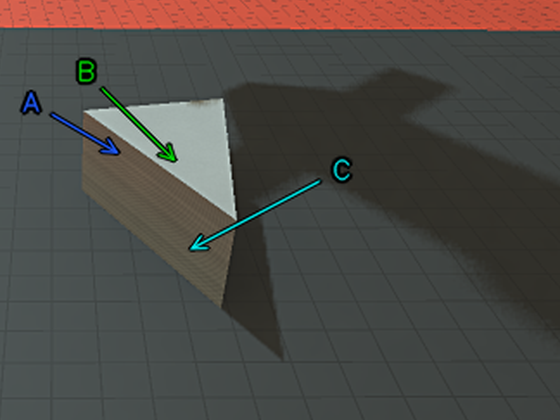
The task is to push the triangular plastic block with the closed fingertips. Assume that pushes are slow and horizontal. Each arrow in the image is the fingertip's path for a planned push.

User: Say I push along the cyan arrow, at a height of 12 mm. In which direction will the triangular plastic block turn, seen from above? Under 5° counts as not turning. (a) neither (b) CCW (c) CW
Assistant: c
